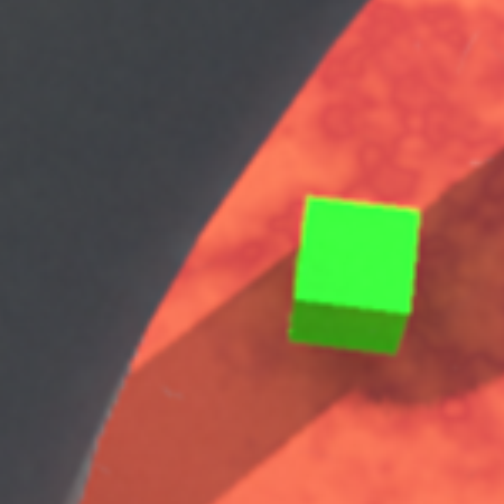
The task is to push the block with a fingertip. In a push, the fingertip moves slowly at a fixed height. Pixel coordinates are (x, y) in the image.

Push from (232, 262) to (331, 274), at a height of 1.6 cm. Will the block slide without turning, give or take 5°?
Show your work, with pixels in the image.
In the image, it goes mostly right.
The center of mass is at (352, 277).
The push's line passes through the center of mass.
Pushing right, through the center of mass, slides it with almost no turn.
Answer: Yes
